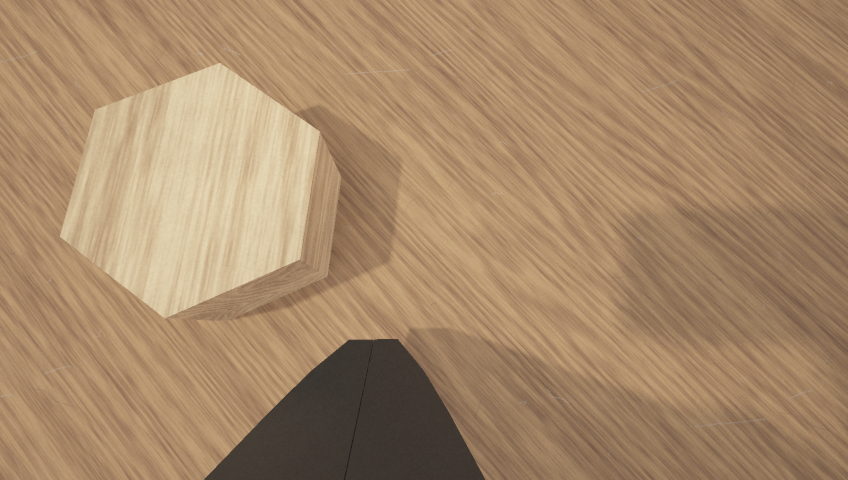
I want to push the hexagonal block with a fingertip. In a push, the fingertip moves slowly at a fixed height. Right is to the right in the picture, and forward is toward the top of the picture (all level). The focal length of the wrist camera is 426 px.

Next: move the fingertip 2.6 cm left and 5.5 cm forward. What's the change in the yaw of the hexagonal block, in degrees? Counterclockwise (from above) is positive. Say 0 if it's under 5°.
36
